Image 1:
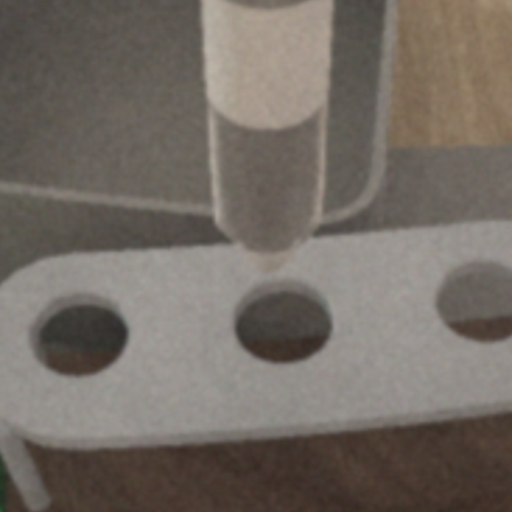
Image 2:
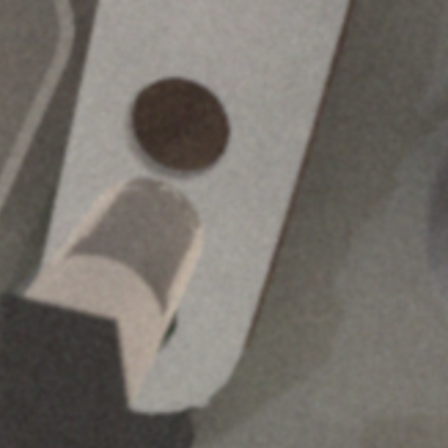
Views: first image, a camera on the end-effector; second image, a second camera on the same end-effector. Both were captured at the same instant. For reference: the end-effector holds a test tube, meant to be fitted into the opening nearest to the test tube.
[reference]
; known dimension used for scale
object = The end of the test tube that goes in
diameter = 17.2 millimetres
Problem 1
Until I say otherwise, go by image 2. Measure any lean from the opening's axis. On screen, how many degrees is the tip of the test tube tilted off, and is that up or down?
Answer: 2°, down
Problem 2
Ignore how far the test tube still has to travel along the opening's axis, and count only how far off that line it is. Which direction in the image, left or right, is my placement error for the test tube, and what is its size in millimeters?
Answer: Right, 3.6 mm
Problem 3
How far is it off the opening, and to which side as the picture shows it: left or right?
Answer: 3.6 mm to the right
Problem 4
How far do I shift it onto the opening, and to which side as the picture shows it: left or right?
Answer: 3.6 mm to the left
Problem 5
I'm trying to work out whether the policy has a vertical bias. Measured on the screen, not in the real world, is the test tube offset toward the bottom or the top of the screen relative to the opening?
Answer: Bottom
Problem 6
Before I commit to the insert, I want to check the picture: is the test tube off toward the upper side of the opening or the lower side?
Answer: It's off toward the lower side in the picture.
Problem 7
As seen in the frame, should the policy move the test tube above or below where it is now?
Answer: Above
